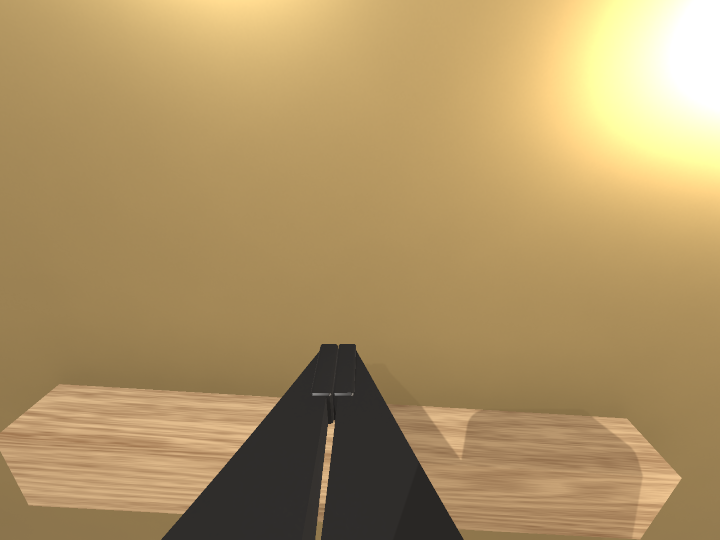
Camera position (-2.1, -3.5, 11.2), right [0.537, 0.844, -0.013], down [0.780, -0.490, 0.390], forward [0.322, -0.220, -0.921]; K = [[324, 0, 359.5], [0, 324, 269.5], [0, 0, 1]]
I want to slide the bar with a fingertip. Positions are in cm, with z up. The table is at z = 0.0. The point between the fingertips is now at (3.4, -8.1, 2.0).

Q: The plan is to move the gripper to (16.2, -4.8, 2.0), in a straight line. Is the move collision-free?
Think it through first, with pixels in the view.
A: Path of the gripper's tip: (339, 356) to (557, 521)
Height above the table: 2.0 cm to 2.0 cm
After 5.5 cm, a finger hits the bar at (434, 464).
Answer: No
